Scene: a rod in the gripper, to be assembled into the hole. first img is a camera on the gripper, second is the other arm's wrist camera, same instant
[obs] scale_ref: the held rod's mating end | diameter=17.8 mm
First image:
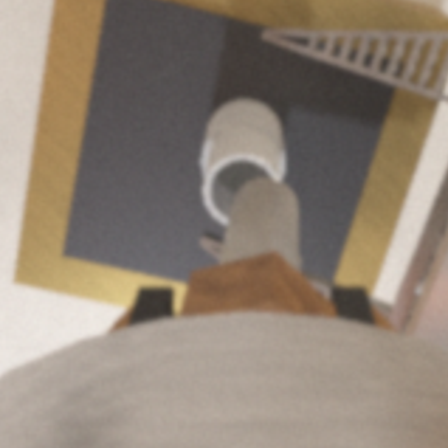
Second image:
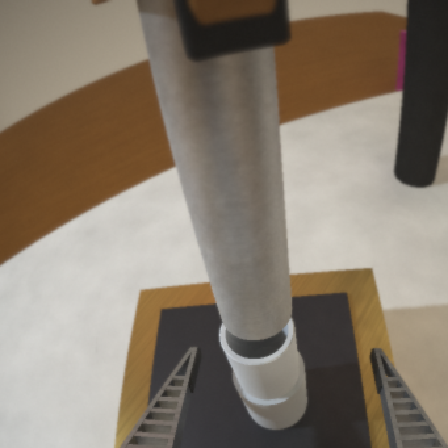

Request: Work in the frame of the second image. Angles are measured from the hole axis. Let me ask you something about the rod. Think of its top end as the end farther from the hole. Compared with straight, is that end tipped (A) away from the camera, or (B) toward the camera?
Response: A
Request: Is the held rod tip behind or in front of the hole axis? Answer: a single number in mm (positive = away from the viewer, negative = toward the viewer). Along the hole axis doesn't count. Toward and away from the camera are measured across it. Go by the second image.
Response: -6.2
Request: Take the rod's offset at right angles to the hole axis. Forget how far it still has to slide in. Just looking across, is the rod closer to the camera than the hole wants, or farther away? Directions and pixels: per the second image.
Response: closer
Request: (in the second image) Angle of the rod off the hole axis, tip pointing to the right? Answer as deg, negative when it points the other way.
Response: -2
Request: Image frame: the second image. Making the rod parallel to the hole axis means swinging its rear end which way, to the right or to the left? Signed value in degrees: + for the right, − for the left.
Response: -2
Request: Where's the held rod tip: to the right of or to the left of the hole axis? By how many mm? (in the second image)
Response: right, 1.3 mm
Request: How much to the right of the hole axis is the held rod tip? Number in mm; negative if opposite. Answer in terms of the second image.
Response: +1.3
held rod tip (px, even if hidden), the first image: (265, 208)
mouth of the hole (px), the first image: (242, 191)
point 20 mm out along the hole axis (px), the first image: (241, 215)
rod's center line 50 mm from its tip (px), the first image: (258, 278)
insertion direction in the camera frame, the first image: [0.00, -0.41, 0.91]
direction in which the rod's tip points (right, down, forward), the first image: [0.04, -0.37, 0.93]
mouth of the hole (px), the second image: (256, 330)
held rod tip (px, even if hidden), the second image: (256, 312)
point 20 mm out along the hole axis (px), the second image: (245, 289)
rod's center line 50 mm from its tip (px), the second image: (222, 121)
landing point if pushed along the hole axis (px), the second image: (265, 346)
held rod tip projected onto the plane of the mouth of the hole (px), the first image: (264, 187)
